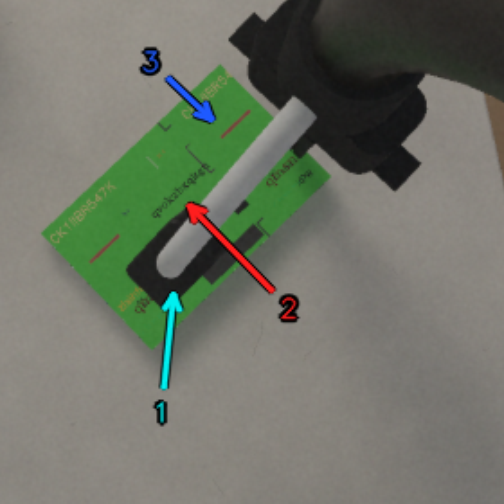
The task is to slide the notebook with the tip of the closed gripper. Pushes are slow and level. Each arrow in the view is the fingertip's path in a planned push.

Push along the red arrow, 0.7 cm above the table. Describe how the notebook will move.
It slides along with almost no turn.
